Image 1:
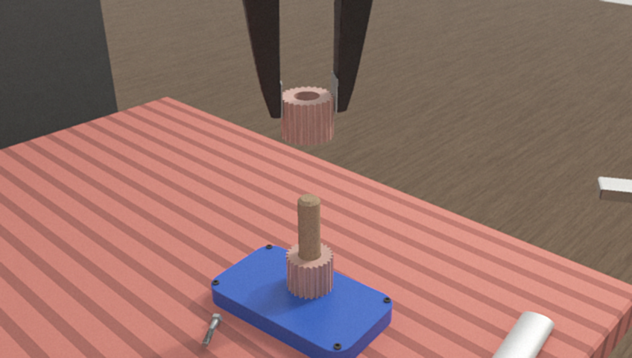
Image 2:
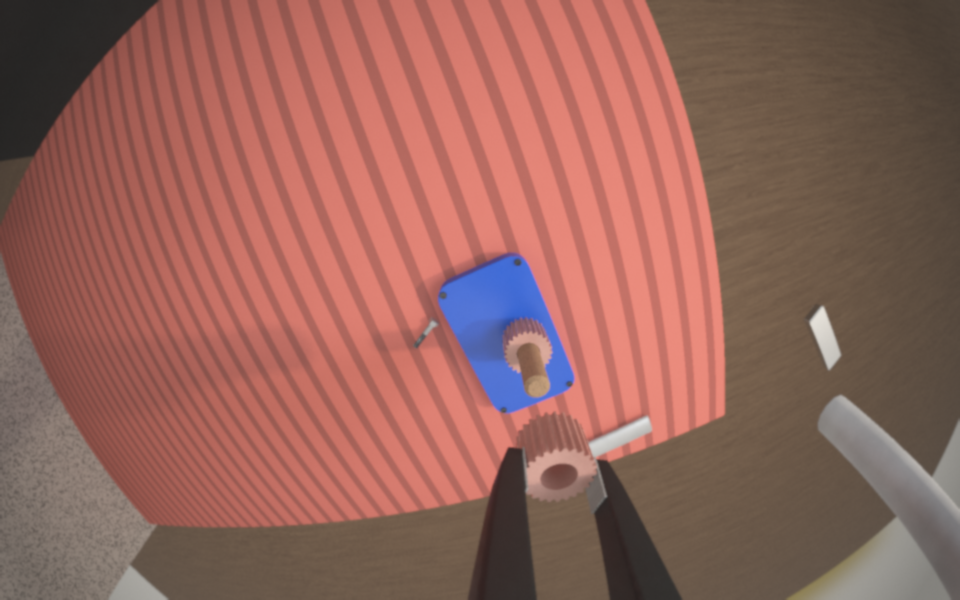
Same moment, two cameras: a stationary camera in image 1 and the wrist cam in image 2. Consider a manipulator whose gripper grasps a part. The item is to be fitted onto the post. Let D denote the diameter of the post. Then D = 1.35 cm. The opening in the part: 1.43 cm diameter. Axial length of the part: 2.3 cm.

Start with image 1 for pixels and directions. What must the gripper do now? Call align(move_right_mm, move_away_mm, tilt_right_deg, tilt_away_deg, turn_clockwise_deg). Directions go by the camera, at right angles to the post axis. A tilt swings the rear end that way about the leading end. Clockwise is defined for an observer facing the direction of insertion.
align(0.0, 0.0, 0, 0, 0)
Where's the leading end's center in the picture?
(307, 134)
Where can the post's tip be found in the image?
(308, 197)
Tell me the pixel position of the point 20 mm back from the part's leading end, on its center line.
(306, 100)
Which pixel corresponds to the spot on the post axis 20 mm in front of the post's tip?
(308, 167)
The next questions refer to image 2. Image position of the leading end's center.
(550, 439)
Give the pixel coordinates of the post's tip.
(537, 388)
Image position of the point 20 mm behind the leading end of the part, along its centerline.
(557, 471)
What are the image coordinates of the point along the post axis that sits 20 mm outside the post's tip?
(543, 411)
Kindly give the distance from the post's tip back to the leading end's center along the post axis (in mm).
40.1 mm
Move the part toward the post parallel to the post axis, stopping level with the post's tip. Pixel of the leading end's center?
(537, 388)
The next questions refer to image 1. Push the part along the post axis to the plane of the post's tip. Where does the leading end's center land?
(308, 197)
